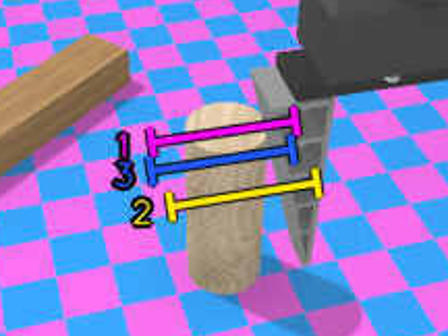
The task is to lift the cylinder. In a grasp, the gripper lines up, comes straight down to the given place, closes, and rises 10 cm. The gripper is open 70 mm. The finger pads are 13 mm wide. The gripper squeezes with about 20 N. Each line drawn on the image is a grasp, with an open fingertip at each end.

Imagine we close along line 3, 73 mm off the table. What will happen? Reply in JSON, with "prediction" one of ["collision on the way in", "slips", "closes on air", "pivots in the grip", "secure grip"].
{"prediction": "secure grip"}
